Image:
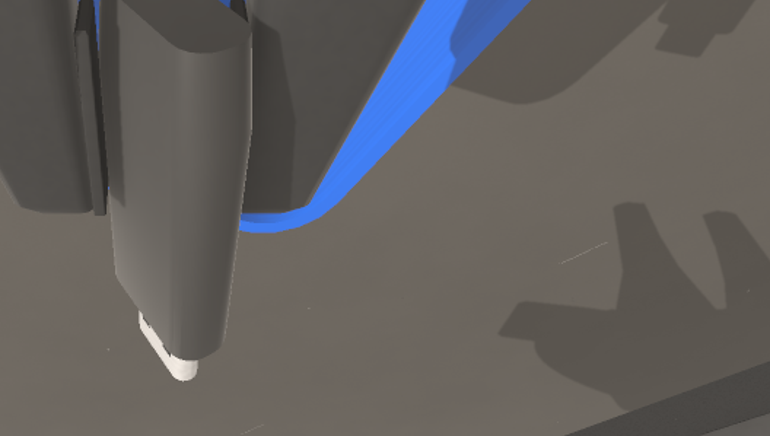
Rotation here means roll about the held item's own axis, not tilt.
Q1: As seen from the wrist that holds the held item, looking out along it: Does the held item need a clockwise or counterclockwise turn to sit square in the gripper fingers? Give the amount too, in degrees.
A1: Clockwise, 31 degrees
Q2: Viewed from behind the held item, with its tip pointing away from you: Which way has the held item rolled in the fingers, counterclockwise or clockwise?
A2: Counterclockwise
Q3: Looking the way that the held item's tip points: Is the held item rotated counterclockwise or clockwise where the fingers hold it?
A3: Counterclockwise
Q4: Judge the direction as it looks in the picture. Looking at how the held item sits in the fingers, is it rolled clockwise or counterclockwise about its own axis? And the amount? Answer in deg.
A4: Counterclockwise, 31 degrees
